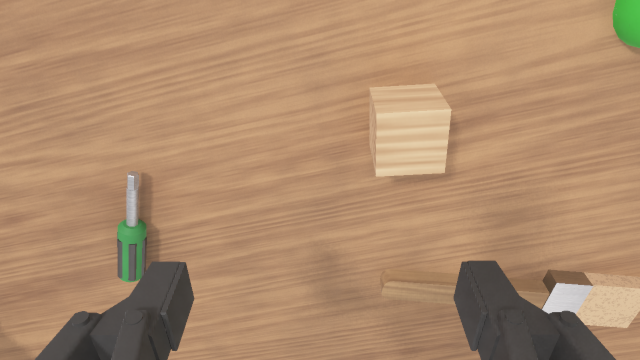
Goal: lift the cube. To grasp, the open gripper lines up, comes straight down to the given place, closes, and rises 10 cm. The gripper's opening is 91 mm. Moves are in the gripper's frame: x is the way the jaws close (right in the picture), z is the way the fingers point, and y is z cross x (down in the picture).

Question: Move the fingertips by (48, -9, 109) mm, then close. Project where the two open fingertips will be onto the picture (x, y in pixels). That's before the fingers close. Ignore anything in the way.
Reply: (327, 122) and (494, 121)

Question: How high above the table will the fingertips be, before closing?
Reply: 8 mm

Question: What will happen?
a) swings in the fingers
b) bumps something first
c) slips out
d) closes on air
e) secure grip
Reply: e
